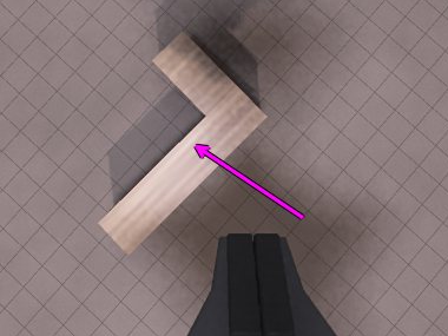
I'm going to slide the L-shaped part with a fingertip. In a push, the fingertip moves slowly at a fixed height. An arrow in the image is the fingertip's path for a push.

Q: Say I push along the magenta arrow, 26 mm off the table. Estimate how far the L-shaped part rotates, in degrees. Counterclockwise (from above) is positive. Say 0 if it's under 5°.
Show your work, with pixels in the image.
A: The push goes from (301, 216) to (197, 146).
In the image, it goes mostly left.
The center of mass is at (188, 137).
The push's line passes through the center of mass.
Pushing left, through the center of mass, slides it with almost no turn.
Answer: 0
